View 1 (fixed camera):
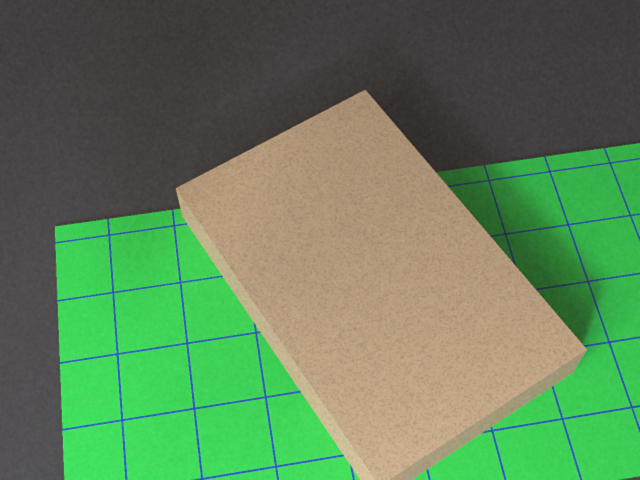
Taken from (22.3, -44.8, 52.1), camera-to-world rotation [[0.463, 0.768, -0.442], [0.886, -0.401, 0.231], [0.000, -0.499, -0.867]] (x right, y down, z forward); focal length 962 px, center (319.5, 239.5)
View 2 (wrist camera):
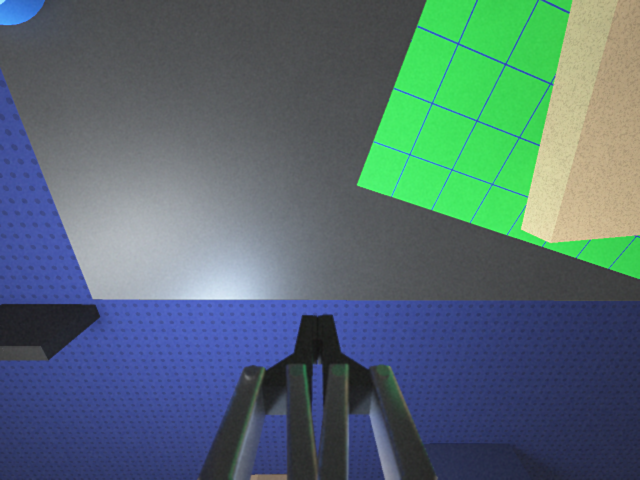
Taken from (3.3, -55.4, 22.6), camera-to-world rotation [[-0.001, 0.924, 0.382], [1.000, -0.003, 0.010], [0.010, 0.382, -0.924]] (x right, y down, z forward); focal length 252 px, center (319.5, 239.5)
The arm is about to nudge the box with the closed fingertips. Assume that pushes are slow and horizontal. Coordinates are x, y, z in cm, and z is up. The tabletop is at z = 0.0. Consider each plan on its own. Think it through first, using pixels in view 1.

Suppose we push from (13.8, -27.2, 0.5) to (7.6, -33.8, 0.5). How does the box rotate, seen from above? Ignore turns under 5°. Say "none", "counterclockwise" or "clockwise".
Center of mass: (370, 278)
Path: (533, 463) to (372, 420)
Looking along the push, its line passes 8.0 cm left of the center of mass.
Pushing on the left turns it clockwise.
Answer: clockwise

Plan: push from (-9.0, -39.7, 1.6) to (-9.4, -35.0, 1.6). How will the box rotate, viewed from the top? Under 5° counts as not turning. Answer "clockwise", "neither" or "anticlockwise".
Center of mass: (370, 278)
Path: (157, 226) to (224, 190)
Looking along the push, its line passes 10.1 cm left of the center of mass.
Pushing on the left turns it clockwise.
Answer: clockwise

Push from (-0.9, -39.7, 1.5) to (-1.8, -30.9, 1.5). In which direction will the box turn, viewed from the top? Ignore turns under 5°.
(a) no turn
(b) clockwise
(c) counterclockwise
Center of mass: (370, 278)
Path: (210, 333) to (339, 260)
Looking along the push, its line passes 2.1 cm left of the center of mass.
Pushing on the left turns it clockwise.
Answer: b

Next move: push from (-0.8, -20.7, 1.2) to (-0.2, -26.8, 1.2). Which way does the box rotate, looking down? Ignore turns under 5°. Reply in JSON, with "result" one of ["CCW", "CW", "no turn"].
Center of mass: (370, 278)
Path: (492, 208) to (411, 254)
Looking along the push, its line passes 0.1 cm right of the center of mass.
That leaves almost no lever to turn it.
Answer: {"result": "no turn"}
